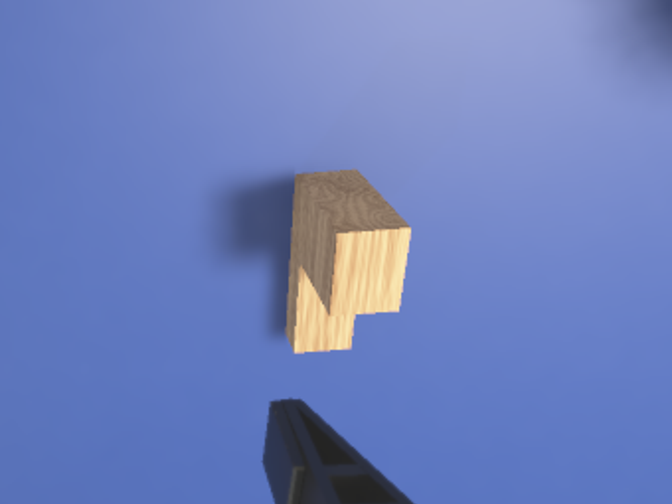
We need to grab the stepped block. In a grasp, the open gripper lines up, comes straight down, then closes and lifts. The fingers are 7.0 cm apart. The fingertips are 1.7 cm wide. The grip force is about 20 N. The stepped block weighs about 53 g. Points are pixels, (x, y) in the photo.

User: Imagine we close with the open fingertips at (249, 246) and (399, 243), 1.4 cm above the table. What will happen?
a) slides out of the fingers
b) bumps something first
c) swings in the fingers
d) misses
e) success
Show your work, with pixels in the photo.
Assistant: Way in: clear.
The fingers overlap it by 4.4 cm from their tips.
Width at the pads: 2.8 cm
Once gripped, the pads press on it head-on.
Weight: about 53 g
Center of mass: (337, 256), 0.2 cm horizontally from the middle of where it's gripped
The pads can hold that.
Answer: e
